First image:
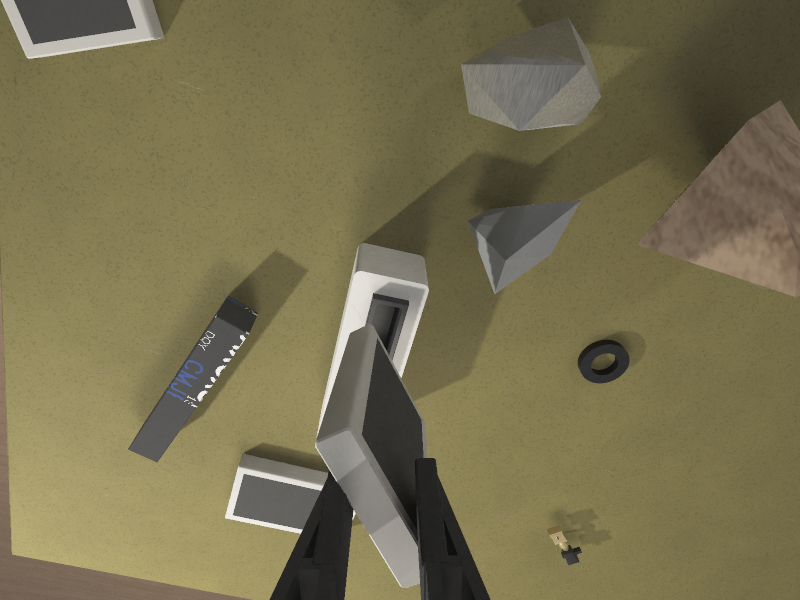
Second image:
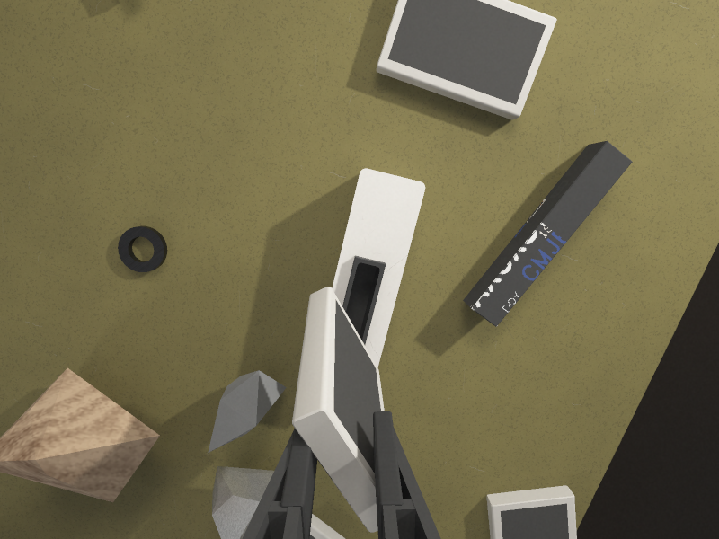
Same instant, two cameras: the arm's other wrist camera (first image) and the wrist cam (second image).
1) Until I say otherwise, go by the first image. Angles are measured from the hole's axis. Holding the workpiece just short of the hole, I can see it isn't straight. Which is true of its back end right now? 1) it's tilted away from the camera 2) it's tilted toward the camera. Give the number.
2
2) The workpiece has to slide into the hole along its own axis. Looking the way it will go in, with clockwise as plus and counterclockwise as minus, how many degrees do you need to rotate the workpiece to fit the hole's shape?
+40°
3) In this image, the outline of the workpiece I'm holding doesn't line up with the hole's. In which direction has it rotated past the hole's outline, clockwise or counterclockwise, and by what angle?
Counterclockwise, 40°.
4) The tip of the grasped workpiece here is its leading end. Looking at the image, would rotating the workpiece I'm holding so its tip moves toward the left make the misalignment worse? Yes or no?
No
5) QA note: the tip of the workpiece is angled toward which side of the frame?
Right
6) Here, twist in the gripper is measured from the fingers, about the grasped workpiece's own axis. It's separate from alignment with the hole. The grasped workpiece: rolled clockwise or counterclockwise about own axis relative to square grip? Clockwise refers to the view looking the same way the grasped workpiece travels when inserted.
Counterclockwise
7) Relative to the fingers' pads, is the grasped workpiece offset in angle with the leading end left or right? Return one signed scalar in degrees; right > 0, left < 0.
+1
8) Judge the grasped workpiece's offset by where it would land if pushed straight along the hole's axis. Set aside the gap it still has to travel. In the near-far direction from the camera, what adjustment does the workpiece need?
Move it farther from the camera.
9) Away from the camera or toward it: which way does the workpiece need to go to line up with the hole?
away
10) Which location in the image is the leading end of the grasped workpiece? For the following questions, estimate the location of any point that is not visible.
(388, 380)
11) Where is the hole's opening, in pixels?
(376, 353)
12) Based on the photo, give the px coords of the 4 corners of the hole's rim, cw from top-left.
(376, 303), (402, 308), (376, 398), (353, 394)
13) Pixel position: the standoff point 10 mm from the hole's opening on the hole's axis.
(376, 365)
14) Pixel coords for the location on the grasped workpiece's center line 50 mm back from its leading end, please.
(383, 437)
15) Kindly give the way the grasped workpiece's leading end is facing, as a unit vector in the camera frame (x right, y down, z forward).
[0.03, -0.28, 0.96]
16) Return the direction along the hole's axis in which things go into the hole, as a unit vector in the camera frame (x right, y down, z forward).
[0.00, -0.49, 0.87]
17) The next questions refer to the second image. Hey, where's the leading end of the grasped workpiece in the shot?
(345, 334)
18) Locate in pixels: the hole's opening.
(357, 313)
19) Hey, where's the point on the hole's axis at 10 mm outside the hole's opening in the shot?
(357, 318)
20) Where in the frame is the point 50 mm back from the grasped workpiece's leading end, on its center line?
(347, 395)
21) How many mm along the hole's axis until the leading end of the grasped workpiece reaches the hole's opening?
27.5 mm
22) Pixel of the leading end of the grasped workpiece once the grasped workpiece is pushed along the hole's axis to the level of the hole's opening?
(346, 320)
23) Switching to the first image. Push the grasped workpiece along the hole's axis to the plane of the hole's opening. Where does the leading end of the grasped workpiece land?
(388, 347)
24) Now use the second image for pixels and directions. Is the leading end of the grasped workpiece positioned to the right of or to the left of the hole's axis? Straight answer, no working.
Left
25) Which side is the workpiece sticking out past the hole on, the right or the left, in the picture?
left
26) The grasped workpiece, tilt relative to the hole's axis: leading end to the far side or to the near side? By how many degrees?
Near side, 13°
